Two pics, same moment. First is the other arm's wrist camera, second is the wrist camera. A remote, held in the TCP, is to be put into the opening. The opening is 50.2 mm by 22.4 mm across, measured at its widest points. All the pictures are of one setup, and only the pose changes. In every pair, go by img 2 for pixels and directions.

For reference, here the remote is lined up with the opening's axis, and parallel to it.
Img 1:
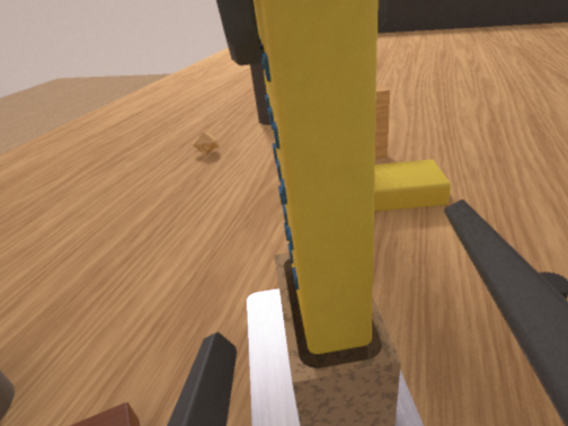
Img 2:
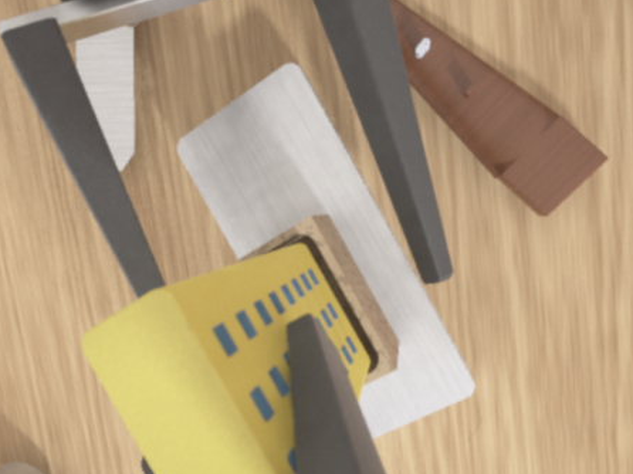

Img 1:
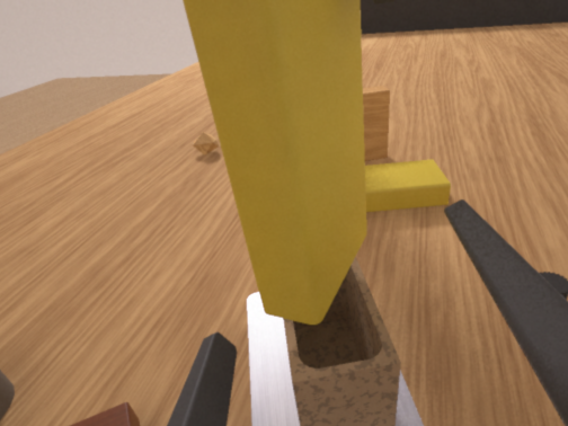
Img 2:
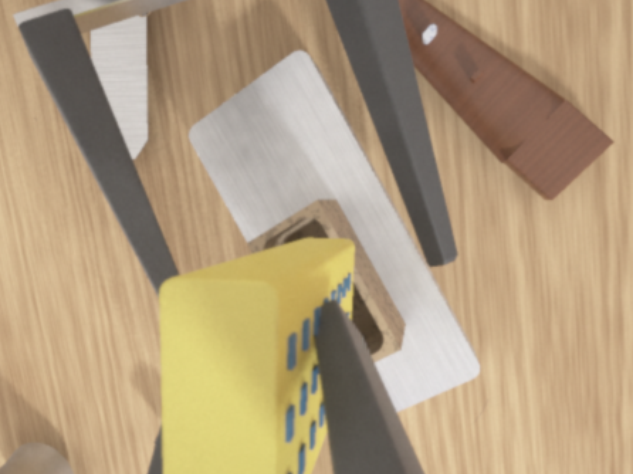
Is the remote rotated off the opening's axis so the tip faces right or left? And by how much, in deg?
2° left

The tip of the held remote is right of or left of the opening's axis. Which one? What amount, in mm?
2.4 mm right

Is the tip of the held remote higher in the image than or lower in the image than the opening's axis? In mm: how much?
3.0 mm lower

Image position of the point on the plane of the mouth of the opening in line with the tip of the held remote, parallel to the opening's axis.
(329, 304)

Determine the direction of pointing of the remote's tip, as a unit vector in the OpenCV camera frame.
[0.27, -0.20, 0.94]
